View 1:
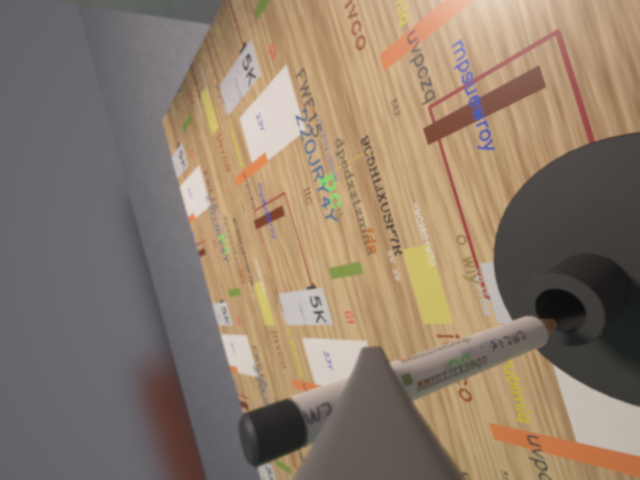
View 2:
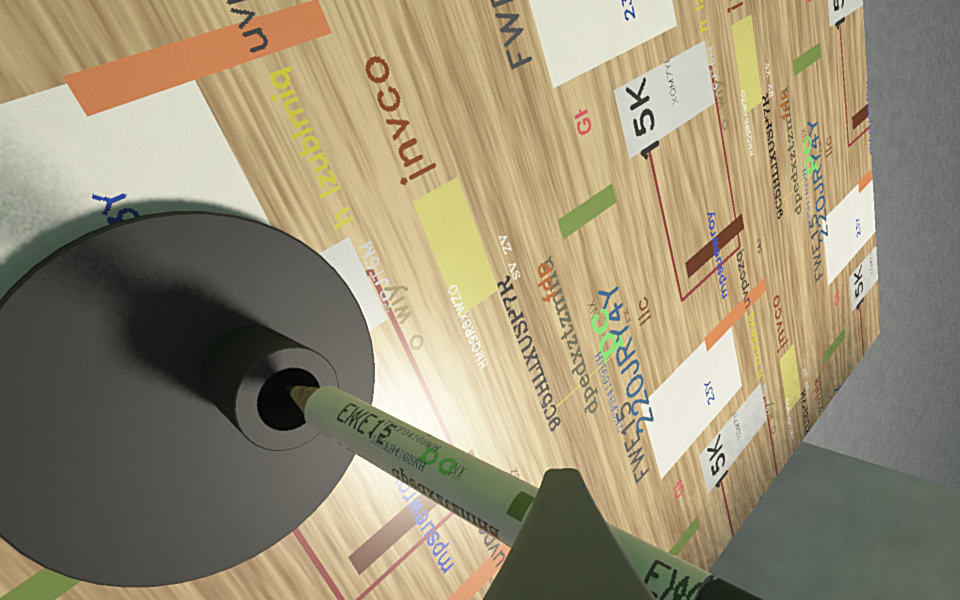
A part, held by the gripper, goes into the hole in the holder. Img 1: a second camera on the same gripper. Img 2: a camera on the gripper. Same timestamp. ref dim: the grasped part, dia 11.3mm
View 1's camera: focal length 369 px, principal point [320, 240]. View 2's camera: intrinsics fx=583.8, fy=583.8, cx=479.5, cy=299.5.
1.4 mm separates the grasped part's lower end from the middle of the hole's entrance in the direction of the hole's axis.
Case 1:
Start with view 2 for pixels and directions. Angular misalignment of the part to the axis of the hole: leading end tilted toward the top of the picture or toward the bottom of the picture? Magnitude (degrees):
4° up
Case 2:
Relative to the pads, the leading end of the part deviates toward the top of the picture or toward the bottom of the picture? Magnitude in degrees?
5° up
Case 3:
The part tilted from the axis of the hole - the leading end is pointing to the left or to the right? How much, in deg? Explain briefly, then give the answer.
Leading end at [287, 387]
50 mm back along its center line: [409, 454]
If it were straight, that would be at [377, 449]
The difference has a component of 34.9 px to the right
At about 4.41 px/mm, that's 34.9 / 4.41 = 7.9 mm
Its rear end leans asin(7.9 / 50) = 9° that way, so its leading end points to the left
=> 9° left
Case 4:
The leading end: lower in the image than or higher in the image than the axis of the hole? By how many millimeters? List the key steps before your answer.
Leading end at [287, 387], hole at [289, 399]
Gap along the axis ≈ 1.4 mm
Pushed straight in, it lands at [285, 386]
Its miss has a component of 13.9 px toward the top of the picture
Scale that way ≈ 3.53 px/mm
Offset = 13.9 / 3.53 = 3.9 mm
=> 3.9 mm higher
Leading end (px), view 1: [558, 321]
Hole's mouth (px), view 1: [559, 310]
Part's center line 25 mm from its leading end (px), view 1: [520, 336]
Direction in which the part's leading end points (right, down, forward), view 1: [0.86, -0.10, 0.49]
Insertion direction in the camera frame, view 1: [0.77, -0.20, 0.60]
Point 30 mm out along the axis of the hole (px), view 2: [337, 433]
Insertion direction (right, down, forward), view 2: [-0.62, -0.14, 0.77]
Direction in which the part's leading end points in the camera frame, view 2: [-0.73, -0.19, 0.65]
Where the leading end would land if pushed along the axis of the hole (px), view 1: [560, 320]
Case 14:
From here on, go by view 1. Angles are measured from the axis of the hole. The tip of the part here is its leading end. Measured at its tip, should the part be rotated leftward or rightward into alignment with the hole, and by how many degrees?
Leftward, 9°
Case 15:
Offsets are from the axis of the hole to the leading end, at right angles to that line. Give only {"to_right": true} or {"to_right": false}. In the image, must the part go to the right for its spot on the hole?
{"to_right": false}
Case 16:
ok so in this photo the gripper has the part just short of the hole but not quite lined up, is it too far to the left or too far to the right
too far to the right
